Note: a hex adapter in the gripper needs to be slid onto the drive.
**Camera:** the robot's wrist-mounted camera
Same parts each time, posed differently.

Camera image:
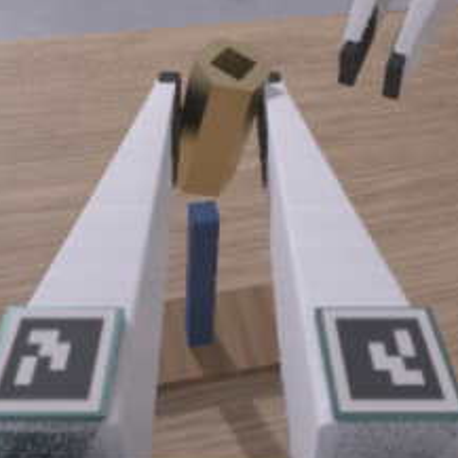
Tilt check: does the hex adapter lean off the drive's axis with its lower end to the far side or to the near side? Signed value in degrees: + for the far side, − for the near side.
+11
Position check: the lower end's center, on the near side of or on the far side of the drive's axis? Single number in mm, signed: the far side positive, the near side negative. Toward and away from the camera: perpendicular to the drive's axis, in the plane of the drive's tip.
+0.1
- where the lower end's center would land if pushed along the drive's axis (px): [199, 211]
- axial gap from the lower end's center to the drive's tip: 17.3 mm

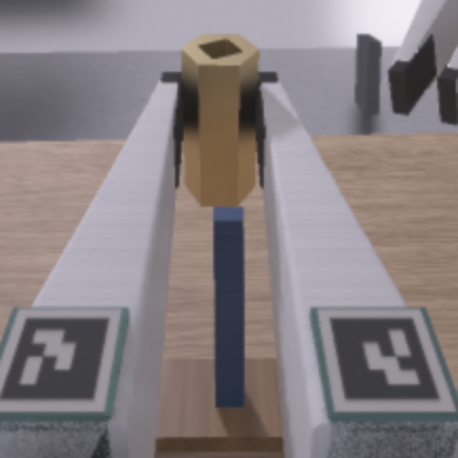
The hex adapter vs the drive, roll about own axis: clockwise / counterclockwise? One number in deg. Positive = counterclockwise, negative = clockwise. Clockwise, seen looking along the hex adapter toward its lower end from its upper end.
+28
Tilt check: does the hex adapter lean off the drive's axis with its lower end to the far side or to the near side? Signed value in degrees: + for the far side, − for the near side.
+15
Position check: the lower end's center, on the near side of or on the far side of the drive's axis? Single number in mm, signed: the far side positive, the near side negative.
+2.2
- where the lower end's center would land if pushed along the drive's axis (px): [220, 210]
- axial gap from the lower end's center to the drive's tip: 7.8 mm

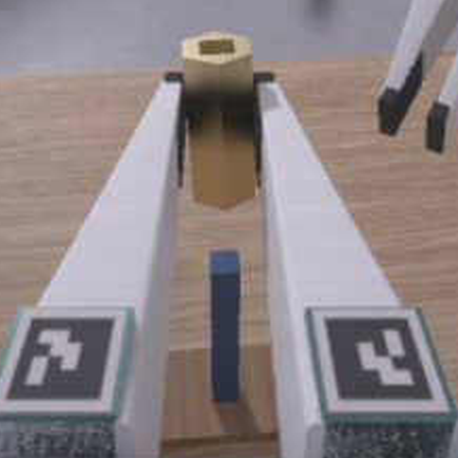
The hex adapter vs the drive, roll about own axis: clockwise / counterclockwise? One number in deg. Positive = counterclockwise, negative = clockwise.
-1
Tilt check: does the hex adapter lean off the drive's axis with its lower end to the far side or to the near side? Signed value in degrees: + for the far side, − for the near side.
-3
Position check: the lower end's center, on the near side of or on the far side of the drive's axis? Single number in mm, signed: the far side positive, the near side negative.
+2.7
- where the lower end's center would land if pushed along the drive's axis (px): [223, 255]
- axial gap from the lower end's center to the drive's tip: 27.7 mm

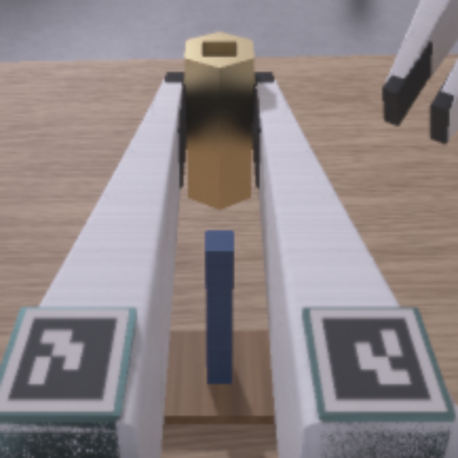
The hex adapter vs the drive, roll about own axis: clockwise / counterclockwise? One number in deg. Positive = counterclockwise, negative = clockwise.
0
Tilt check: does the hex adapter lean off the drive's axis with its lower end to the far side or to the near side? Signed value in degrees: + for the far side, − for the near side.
0
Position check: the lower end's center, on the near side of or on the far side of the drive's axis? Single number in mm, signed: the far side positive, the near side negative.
0.0
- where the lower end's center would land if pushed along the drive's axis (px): [219, 240]
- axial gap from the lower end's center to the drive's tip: 22.1 mm

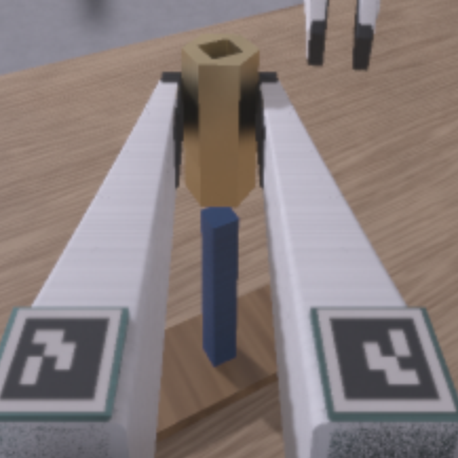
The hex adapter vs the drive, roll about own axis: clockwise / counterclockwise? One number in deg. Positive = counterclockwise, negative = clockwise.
0
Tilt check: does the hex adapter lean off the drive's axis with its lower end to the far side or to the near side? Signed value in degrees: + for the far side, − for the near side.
0
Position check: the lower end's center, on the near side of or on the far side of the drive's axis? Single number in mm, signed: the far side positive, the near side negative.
-0.1
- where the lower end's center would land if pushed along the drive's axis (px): [220, 214]
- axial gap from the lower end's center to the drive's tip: 11.1 mm
